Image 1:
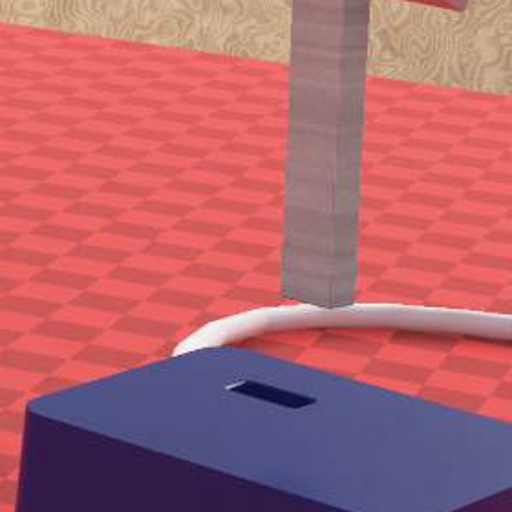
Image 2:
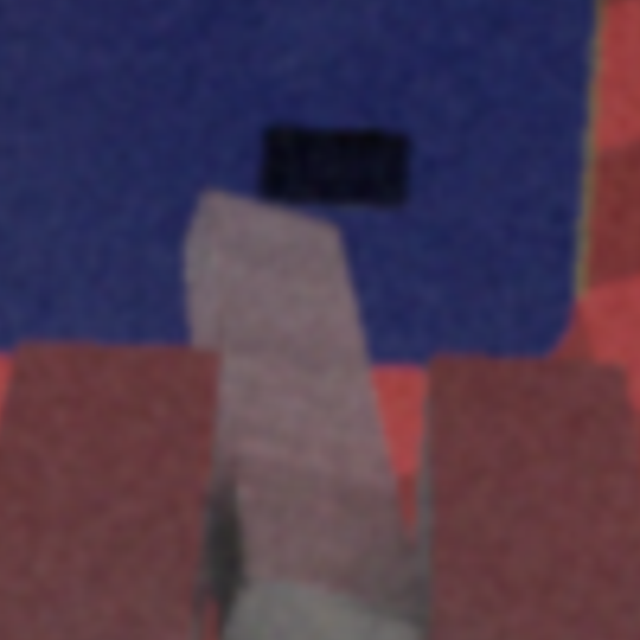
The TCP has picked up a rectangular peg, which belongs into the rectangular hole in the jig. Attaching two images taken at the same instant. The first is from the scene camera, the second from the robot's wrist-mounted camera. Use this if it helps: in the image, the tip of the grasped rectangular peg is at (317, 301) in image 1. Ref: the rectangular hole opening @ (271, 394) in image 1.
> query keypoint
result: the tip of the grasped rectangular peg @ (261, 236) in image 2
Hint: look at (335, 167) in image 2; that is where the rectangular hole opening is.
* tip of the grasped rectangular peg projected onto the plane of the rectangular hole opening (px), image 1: (303, 403)
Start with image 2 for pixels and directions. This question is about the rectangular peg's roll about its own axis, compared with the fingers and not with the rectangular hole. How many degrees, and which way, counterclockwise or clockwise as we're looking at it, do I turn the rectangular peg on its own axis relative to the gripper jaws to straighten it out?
16.2 degrees counterclockwise
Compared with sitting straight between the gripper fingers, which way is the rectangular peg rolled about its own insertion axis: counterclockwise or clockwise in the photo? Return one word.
clockwise
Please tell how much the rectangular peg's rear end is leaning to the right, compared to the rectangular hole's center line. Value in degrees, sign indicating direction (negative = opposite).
+5.6
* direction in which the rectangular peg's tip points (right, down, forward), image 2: [-0.17, -0.24, 0.96]
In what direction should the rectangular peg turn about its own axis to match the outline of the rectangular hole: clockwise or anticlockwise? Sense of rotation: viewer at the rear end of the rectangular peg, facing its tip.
anticlockwise
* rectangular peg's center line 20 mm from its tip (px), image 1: (325, 124)
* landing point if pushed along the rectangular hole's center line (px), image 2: (269, 166)
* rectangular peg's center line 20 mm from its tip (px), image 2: (282, 376)
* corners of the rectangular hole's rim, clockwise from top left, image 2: (262, 125), (412, 131), (407, 209), (259, 203)
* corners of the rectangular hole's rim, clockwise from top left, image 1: (224, 388), (249, 380), (318, 400), (294, 408)
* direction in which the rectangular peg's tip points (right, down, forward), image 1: [0.01, 0.95, 0.31]
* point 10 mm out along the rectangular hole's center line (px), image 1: (282, 310)
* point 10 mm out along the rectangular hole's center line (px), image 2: (332, 225)
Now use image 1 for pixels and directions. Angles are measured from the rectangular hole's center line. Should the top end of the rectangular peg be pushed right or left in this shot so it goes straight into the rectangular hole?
Right.
